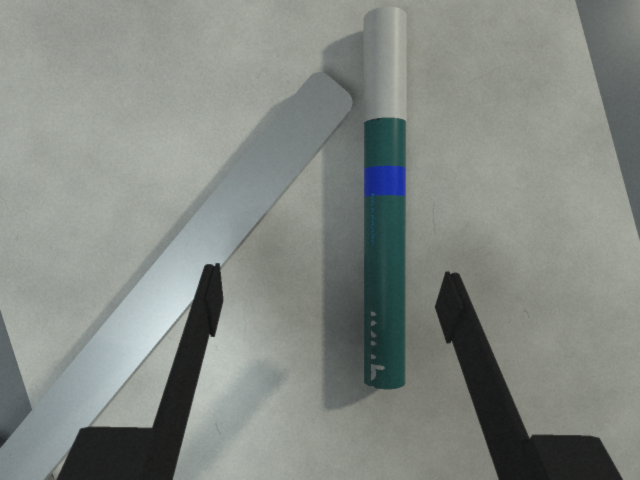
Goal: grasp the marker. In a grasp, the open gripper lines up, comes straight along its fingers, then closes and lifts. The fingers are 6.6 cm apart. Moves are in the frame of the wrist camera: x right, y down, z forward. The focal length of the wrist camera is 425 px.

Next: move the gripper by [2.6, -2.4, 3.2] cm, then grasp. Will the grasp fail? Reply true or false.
false

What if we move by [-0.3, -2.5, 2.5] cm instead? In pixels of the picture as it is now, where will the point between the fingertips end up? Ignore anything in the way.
[322, 208]

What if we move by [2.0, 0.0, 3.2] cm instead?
[382, 276]

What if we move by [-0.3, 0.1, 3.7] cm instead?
[320, 277]

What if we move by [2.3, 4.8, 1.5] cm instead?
[399, 422]

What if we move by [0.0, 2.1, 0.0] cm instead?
[332, 355]
